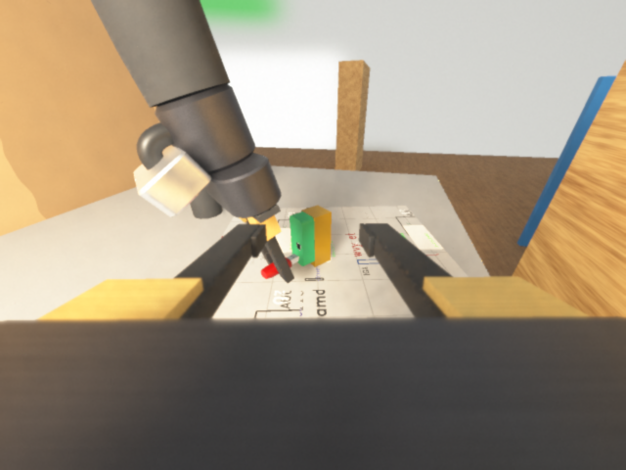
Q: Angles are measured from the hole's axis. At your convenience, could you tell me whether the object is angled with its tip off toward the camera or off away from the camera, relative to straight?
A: Away
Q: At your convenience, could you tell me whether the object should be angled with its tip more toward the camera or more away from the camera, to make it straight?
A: Toward
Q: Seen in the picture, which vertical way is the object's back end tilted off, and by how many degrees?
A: Down, 4°
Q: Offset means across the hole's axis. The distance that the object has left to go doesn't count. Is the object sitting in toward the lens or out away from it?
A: in
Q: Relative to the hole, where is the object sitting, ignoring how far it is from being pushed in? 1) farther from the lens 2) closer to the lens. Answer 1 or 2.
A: 2
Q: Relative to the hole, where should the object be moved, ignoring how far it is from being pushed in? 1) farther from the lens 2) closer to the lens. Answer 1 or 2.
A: 1
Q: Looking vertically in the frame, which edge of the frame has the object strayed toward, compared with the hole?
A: The bottom edge
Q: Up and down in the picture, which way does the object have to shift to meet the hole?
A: Up
